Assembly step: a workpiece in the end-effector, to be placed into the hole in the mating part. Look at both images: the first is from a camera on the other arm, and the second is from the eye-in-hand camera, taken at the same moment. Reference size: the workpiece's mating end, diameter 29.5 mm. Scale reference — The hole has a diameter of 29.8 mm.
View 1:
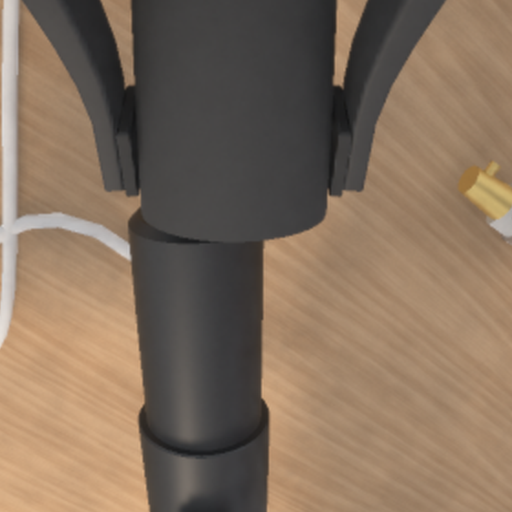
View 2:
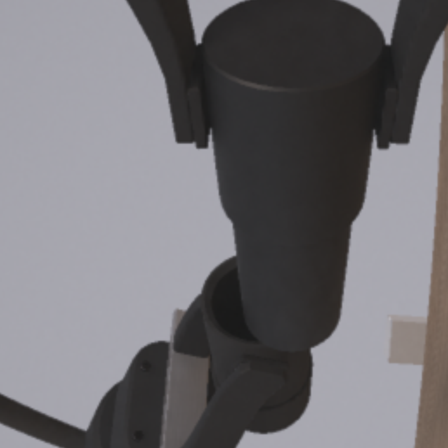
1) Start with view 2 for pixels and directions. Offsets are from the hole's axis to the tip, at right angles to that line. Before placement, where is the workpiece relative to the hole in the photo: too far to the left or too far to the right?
It's too far to the right.
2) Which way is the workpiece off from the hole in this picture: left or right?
right
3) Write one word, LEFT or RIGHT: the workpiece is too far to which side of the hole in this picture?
RIGHT
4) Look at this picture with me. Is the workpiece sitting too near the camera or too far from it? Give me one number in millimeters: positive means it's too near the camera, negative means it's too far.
+8.7 mm
